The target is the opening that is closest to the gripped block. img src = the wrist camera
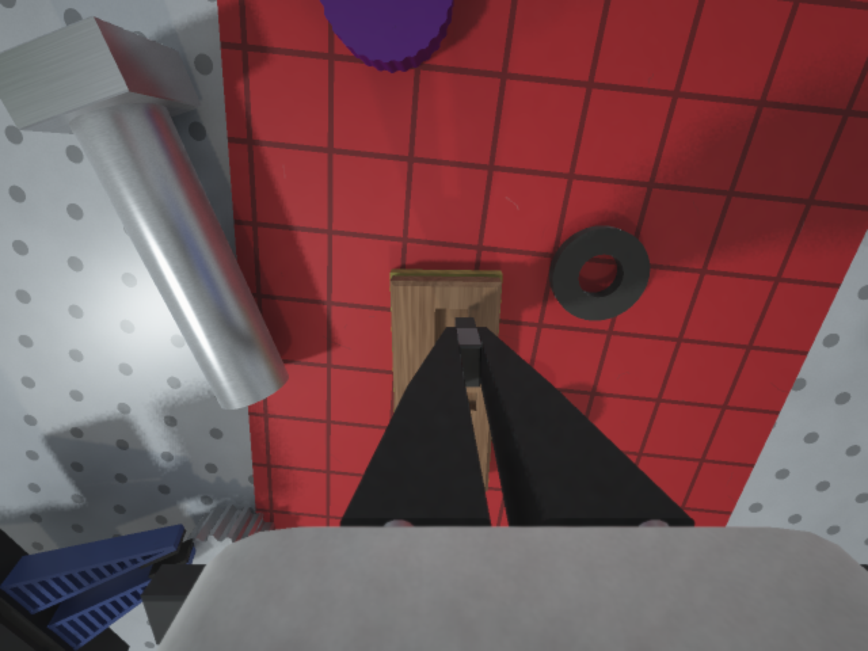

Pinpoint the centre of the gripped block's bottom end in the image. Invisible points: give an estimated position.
(463, 335)

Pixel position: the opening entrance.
(450, 332)

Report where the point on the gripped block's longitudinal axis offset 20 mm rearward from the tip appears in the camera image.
(467, 354)

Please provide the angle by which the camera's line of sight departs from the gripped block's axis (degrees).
22

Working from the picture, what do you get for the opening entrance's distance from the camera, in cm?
17.8 cm

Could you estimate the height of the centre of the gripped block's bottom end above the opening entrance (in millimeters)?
6.7

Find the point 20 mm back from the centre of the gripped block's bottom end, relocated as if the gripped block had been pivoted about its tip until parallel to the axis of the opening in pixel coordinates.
(465, 356)

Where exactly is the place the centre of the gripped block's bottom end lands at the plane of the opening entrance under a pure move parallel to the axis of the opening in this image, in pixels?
(463, 328)

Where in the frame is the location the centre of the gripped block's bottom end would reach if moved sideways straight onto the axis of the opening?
(450, 338)

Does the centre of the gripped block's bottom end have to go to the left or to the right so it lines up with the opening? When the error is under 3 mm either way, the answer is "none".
left

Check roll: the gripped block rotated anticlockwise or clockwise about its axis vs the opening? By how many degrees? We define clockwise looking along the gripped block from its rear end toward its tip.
0°

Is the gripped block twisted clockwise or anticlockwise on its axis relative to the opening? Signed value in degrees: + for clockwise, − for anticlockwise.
0

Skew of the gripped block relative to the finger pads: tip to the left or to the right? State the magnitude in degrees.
0°
